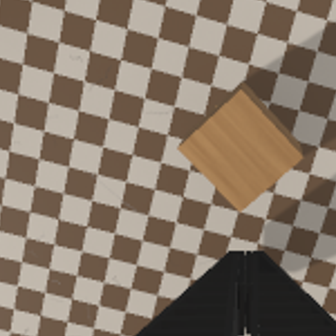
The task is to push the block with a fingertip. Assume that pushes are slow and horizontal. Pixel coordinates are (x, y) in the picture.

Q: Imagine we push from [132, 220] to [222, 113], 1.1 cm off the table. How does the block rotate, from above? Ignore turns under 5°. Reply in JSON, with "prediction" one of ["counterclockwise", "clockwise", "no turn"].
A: {"prediction": "clockwise"}
